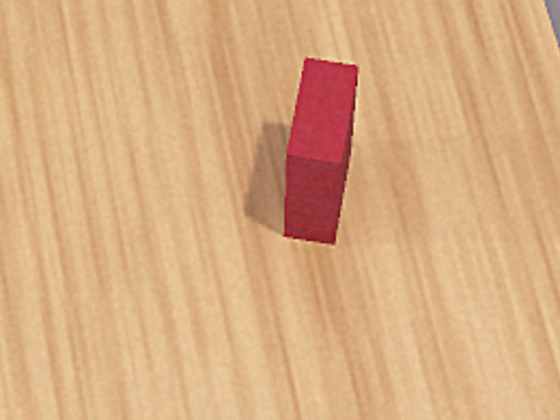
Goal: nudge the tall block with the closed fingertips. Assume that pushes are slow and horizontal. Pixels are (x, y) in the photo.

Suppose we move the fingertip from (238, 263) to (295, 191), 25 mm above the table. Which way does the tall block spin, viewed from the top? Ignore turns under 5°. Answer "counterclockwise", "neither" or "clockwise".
neither

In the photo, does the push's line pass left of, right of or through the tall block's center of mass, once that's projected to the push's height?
Through it

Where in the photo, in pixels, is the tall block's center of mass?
(320, 153)

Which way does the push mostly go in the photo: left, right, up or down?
up
